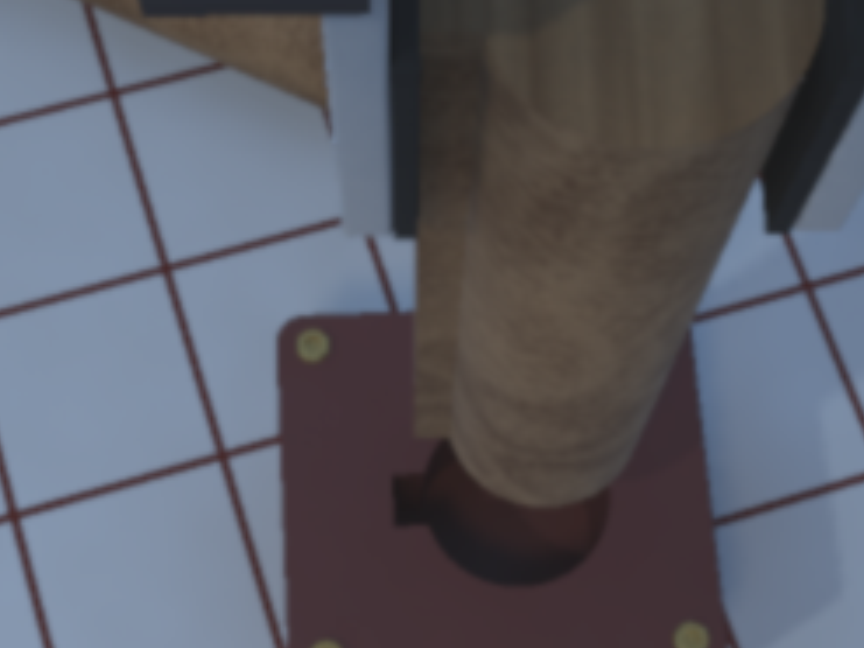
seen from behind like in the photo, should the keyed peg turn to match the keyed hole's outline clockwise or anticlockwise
anticlockwise
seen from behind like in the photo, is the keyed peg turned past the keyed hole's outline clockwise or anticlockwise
clockwise
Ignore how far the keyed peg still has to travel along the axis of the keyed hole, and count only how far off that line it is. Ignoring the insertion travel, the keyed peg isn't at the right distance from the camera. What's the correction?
Bring it closer to the camera.
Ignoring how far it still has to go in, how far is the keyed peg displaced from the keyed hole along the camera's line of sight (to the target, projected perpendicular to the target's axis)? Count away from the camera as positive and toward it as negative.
+7 mm
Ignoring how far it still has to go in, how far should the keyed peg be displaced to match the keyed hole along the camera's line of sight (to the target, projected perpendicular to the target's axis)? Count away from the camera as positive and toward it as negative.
-7 mm
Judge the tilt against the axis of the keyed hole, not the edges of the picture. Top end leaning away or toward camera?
toward
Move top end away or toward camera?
away
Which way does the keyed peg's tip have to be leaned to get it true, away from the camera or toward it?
Toward
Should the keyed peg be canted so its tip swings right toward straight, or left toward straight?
Left
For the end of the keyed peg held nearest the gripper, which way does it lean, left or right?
left
